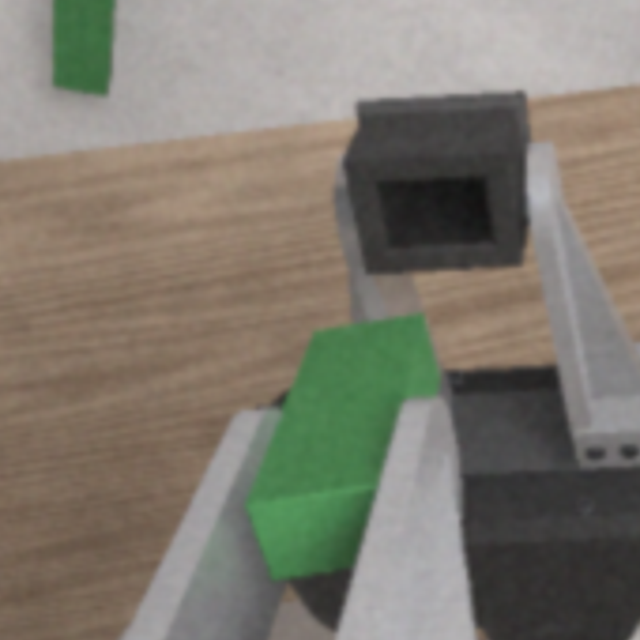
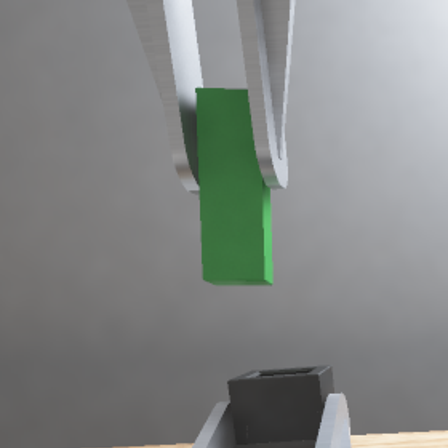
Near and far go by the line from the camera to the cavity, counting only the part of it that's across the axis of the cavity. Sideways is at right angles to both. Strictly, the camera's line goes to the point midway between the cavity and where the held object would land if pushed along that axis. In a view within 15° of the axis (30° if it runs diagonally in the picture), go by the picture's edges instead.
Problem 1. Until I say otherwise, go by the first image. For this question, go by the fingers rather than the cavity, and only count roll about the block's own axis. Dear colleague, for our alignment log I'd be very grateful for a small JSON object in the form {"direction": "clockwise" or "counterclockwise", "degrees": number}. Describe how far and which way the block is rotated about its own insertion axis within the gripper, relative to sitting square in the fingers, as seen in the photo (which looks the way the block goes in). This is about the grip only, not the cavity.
{"direction": "counterclockwise", "degrees": 4}
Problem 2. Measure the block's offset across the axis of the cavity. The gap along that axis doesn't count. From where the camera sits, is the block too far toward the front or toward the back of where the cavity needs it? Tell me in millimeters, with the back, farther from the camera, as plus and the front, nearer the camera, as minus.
+12 mm
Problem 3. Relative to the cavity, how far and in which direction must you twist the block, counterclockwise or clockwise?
Twist it 5° clockwise.
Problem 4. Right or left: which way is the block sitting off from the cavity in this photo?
left
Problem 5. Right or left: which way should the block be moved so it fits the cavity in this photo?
right
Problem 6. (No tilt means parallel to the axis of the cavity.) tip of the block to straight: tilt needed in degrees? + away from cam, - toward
-7°
